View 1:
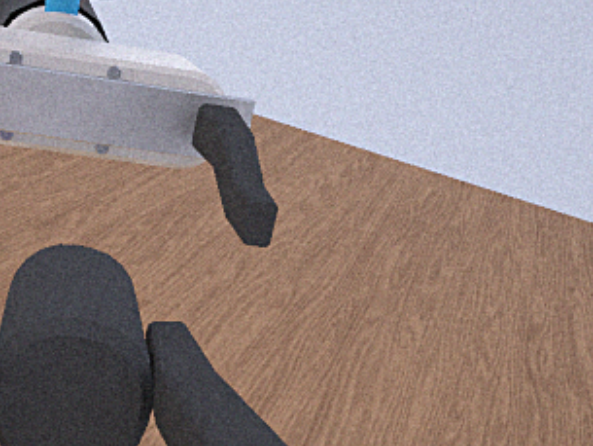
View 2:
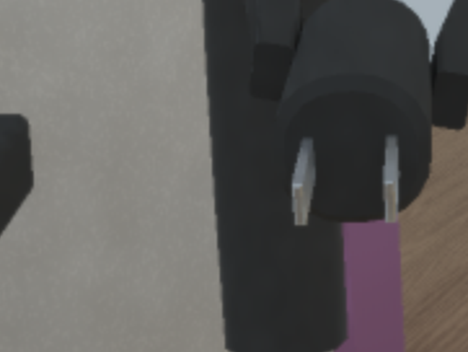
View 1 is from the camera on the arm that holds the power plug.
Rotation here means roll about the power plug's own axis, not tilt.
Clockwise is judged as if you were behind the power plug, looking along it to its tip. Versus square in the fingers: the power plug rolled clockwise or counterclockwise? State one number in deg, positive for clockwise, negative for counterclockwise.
12
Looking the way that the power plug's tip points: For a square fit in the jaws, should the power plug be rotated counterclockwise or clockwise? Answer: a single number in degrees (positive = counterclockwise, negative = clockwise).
12
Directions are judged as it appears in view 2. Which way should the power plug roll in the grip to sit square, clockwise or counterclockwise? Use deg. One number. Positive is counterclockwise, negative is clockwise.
-12
